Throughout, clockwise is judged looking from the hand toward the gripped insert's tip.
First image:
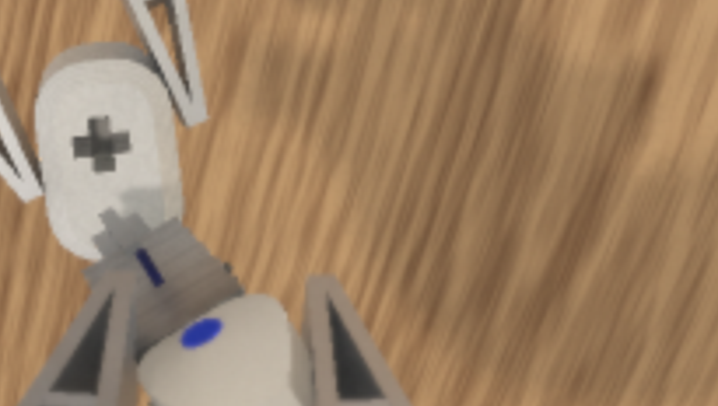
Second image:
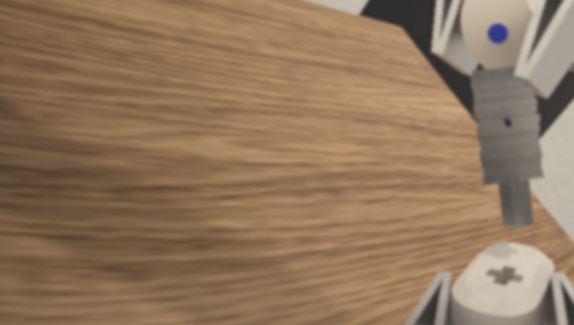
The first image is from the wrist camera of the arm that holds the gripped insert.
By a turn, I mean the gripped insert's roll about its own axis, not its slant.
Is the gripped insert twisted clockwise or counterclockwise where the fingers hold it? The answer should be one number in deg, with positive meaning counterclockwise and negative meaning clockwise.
29.1
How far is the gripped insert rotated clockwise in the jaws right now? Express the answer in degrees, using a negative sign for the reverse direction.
-29.1
